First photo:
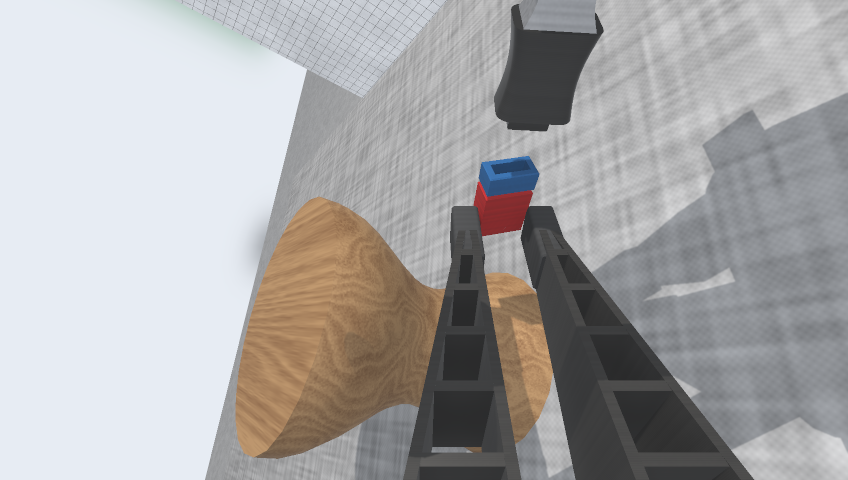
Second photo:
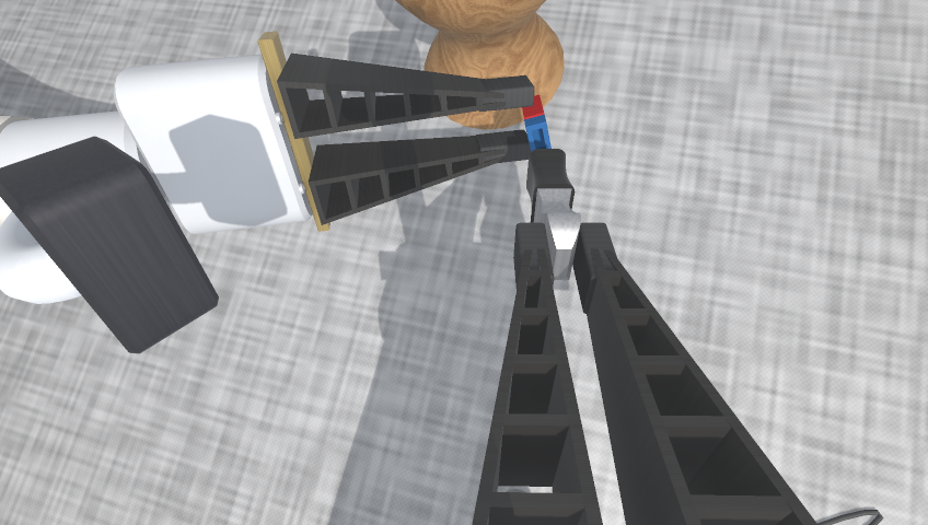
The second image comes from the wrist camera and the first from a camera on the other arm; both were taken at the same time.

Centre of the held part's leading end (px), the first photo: (526, 126)
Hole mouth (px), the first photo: (510, 167)
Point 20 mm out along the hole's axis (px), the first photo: (524, 114)
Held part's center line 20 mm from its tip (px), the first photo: (544, 62)
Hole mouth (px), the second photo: (539, 142)
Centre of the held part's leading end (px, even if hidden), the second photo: (544, 163)
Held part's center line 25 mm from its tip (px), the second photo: (550, 198)
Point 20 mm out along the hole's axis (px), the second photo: (544, 165)
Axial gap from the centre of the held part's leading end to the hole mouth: 15.7 mm
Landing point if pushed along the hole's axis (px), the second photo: (540, 145)
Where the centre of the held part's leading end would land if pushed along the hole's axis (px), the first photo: (515, 166)

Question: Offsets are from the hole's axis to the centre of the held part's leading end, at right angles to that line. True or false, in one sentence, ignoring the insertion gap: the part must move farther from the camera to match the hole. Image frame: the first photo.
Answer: False, it must not move farther from the camera.

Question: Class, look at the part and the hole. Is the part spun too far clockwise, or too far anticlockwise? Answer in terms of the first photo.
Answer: clockwise

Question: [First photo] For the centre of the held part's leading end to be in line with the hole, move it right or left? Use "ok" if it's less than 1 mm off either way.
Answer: Left
